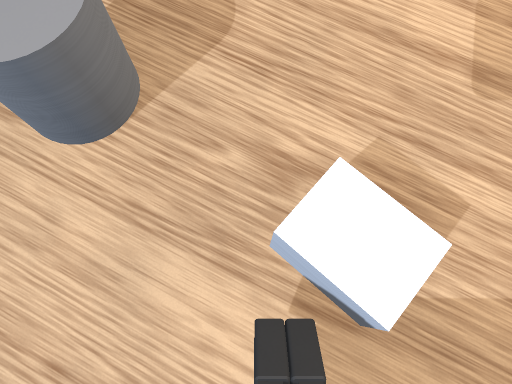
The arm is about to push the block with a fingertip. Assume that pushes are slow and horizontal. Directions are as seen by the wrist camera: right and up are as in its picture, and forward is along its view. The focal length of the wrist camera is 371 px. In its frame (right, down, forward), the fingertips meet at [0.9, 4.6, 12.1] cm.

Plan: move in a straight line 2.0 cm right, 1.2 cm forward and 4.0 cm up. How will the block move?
It slides, and turns clockwise by about 35° (seen from above).
